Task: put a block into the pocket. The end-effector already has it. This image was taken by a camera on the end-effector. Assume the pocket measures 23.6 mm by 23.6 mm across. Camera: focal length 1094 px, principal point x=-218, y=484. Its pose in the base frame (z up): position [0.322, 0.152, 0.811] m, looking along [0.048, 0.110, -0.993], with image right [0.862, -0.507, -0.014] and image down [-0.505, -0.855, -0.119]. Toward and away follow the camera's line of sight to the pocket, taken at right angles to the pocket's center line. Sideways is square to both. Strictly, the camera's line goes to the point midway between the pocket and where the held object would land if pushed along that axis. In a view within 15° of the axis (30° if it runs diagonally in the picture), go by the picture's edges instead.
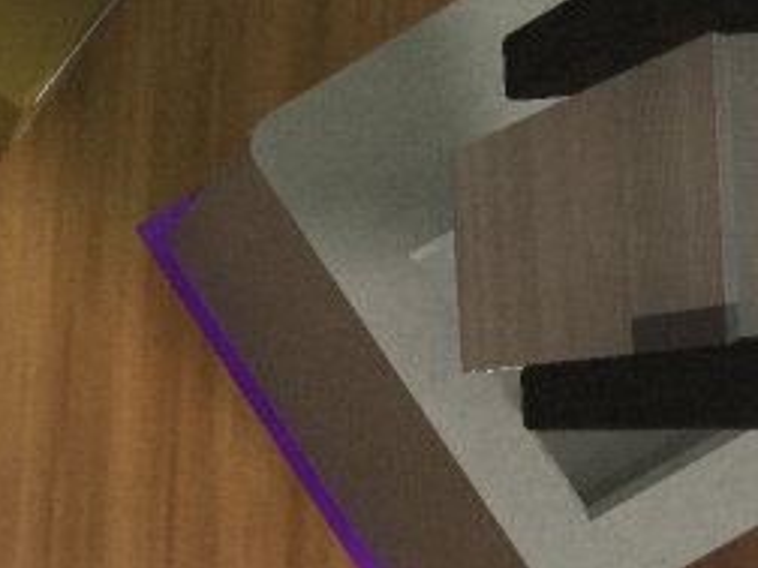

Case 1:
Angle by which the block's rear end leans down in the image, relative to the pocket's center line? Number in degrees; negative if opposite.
7
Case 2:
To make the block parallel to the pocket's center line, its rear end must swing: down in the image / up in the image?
Up
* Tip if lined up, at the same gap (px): x=709, y=280
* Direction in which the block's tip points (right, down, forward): [0.04, -0.04, 1.00]
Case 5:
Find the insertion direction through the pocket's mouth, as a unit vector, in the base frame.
[0.10, 0.00, -0.99]
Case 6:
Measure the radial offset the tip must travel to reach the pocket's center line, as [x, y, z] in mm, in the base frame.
[7.2, -6.8, 0.7]
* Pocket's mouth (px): x=639, y=304
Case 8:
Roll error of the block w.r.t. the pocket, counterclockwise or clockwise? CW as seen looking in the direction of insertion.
Clockwise
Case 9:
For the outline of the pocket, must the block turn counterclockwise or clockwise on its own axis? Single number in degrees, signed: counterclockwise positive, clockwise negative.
26
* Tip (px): x=565, y=254
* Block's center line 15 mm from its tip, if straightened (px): x=716, y=185
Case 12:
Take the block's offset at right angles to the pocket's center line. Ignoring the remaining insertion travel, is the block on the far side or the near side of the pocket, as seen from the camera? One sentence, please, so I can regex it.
It is on the near side.
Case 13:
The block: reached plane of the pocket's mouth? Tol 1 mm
No
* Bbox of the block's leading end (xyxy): [446, 133, 684, 373]
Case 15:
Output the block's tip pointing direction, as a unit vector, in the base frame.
[0.11, 0.12, -0.99]
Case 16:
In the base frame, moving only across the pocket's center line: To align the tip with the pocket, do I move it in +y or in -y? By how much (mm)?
-y, 6.8 mm
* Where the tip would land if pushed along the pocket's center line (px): x=508, y=280
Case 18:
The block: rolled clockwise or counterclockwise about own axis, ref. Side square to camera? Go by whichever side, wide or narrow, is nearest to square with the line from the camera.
Clockwise
